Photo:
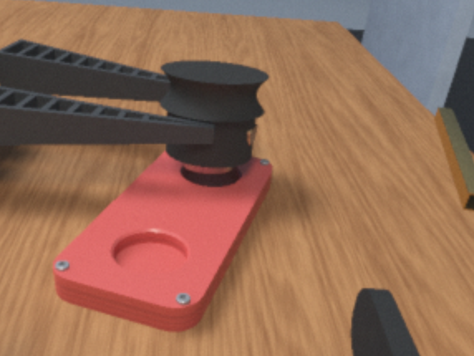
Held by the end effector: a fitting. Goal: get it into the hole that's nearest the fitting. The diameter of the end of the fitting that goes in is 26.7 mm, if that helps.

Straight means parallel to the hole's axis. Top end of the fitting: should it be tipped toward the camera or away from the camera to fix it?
toward
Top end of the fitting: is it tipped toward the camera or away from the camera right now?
away
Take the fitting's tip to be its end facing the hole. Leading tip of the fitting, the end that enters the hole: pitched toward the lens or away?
Toward the lens
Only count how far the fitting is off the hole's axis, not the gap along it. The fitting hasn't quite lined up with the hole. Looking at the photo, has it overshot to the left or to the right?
It has overshot to the left.
